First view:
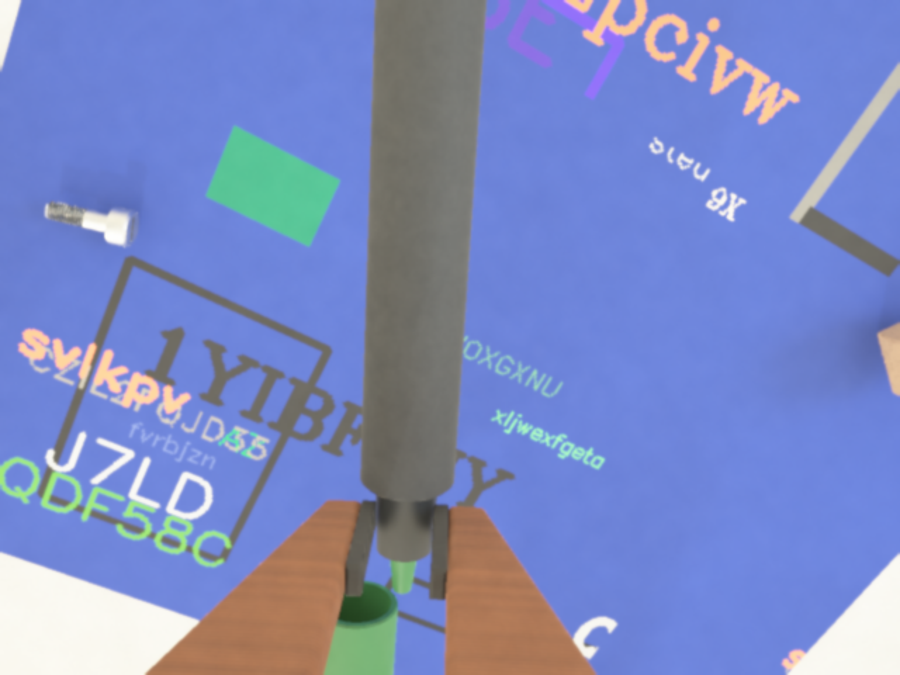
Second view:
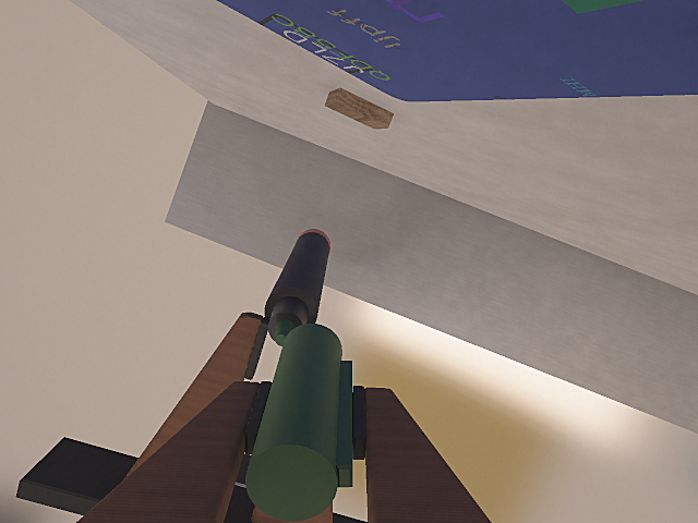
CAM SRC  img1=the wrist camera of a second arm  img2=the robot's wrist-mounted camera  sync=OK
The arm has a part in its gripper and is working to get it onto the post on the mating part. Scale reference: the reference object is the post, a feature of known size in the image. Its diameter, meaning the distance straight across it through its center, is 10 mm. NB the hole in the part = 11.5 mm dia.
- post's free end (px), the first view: (402, 588)
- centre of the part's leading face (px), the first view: (357, 601)
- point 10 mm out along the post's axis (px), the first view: (399, 640)
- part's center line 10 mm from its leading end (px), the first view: (354, 654)
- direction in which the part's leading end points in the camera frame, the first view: [0.08, -0.98, -0.19]
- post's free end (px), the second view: (281, 340)
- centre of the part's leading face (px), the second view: (312, 350)
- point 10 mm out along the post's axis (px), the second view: (275, 358)
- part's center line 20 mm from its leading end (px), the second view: (305, 397)
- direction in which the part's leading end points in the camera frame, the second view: [0.00, -0.29, 0.96]
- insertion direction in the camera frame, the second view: [0.00, -0.24, 0.97]
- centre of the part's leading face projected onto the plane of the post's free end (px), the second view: (313, 343)
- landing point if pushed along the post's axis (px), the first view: (357, 579)

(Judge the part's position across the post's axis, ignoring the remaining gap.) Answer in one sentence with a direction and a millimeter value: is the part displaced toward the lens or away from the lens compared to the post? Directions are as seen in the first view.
It is displaced 2.4 mm away from the lens.

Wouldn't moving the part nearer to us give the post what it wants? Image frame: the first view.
Yes

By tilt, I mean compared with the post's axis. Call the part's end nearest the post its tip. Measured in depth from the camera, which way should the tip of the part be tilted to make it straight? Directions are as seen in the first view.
Toward the camera

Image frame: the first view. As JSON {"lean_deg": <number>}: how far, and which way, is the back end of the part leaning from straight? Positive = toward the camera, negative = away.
{"lean_deg": 3}

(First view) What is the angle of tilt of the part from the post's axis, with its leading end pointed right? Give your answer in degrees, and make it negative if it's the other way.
1

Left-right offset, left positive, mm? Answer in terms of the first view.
7.3 mm

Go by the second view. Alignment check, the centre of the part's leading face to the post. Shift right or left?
left
